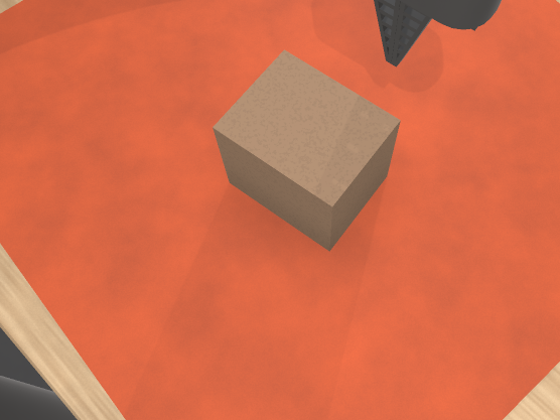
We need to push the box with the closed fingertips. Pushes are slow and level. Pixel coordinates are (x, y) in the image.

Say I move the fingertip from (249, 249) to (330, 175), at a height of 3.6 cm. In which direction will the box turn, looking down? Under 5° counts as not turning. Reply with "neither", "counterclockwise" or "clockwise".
counterclockwise
